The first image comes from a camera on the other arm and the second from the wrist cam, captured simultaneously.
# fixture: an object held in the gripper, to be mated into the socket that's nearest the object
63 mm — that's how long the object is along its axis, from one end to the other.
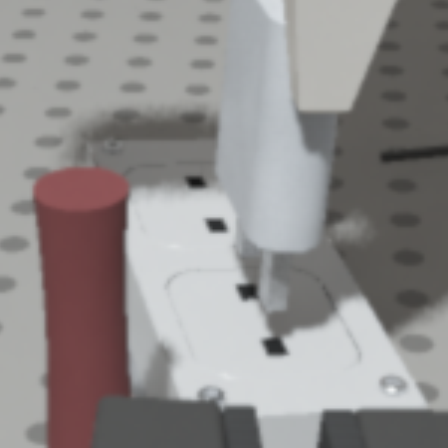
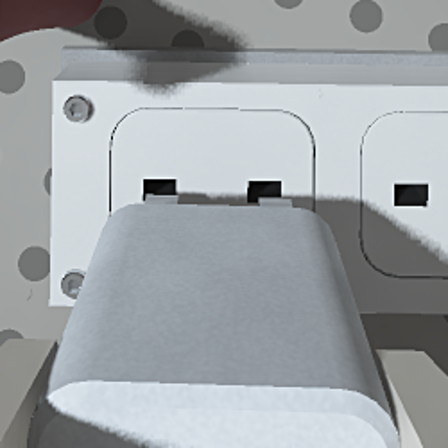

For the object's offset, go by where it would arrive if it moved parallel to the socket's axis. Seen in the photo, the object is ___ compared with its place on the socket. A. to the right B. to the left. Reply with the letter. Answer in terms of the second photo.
A
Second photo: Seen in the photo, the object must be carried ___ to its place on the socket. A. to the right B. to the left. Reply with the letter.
B
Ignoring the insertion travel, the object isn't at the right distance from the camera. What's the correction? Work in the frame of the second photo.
Move it farther from the camera.
